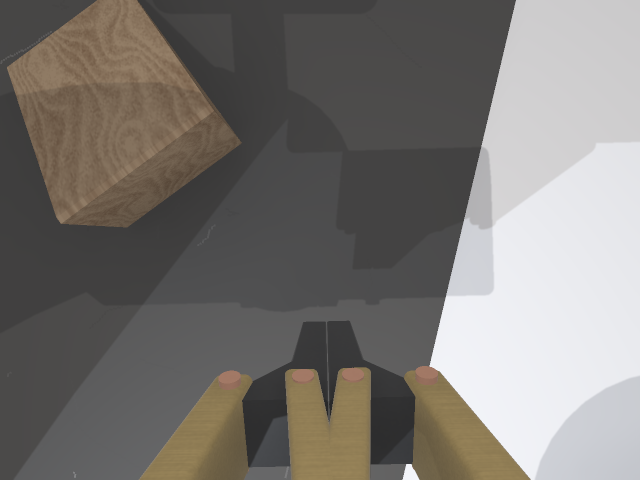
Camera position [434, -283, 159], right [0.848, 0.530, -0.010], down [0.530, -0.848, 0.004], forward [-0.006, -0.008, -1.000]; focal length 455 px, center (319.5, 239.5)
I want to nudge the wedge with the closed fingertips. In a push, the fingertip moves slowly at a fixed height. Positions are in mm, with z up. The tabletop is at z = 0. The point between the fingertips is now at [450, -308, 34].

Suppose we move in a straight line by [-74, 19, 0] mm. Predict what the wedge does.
It slides along with almost no turn.

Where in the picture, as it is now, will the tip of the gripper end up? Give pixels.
[136, 145]
